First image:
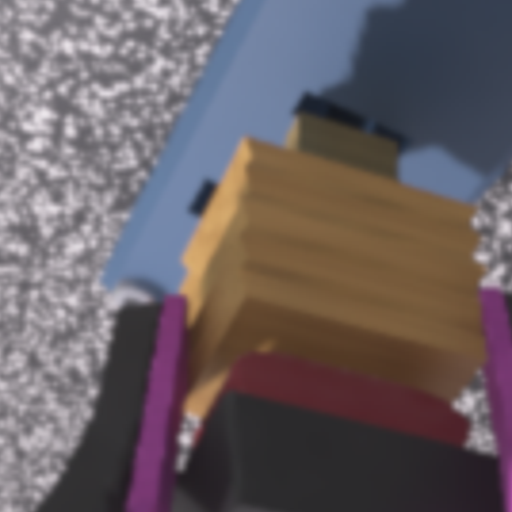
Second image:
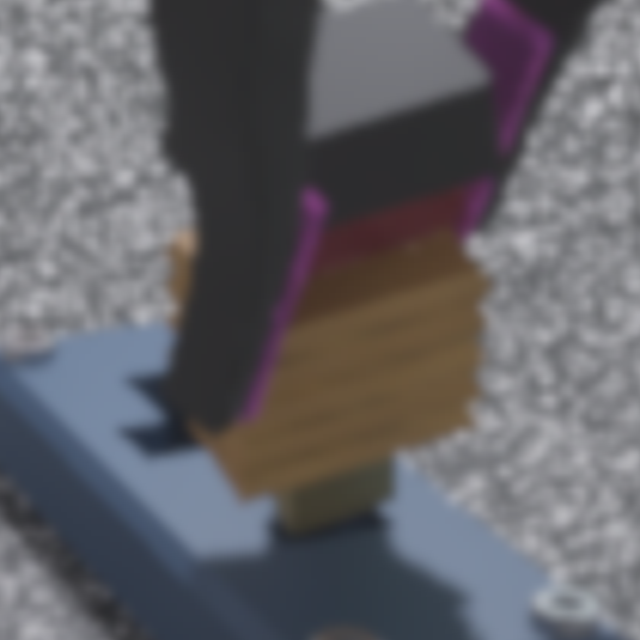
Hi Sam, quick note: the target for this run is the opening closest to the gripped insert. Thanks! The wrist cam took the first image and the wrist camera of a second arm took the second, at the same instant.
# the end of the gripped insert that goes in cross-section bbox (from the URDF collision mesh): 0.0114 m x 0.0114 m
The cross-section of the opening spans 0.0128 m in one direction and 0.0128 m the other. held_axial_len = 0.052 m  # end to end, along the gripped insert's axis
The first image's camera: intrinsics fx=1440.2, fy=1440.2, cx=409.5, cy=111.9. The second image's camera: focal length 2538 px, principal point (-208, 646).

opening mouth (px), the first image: (339, 144)
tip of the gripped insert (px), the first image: (327, 162)
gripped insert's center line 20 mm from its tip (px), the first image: (330, 298)
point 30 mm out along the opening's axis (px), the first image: (256, 382)
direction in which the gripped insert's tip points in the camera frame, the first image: [-0.06, -0.64, 0.77]
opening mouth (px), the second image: (311, 509)
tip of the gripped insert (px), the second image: (318, 484)
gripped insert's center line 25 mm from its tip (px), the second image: (324, 299)
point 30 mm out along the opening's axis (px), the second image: (331, 231)
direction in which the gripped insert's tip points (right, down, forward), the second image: [0.13, 0.66, 0.74]
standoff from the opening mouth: 2.7 mm
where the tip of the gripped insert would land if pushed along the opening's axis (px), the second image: (316, 508)
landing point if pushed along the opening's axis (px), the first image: (334, 142)

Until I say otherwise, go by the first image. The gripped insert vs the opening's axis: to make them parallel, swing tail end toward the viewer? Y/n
no

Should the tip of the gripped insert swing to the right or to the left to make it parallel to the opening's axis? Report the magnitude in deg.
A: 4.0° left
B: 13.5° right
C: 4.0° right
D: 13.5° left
B

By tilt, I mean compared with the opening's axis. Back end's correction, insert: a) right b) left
b

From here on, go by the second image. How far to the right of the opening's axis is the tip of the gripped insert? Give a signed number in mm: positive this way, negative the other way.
0.5

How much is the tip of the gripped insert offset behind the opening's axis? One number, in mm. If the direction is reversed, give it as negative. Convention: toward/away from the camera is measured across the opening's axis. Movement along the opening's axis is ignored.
0.3

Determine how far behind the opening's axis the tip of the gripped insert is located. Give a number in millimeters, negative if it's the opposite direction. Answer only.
0.3
